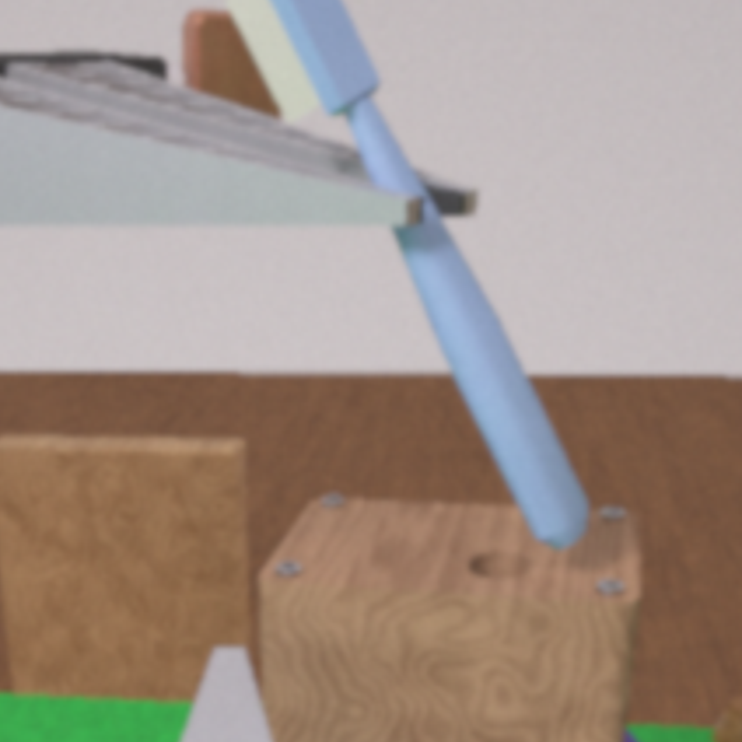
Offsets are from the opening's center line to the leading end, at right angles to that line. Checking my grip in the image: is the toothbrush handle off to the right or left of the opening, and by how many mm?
Right, 12.9 mm

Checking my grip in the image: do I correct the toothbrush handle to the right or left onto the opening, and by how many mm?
Left, 12.9 mm

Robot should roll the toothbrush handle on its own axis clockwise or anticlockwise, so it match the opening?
anticlockwise

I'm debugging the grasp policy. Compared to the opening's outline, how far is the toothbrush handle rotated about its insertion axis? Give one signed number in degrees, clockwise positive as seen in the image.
29°

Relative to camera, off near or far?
Near

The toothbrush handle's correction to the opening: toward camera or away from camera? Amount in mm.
Away from camera, 9.2 mm.

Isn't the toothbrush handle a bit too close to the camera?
Yes

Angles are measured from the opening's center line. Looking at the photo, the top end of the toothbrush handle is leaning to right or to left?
left

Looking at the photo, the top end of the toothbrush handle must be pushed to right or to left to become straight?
right
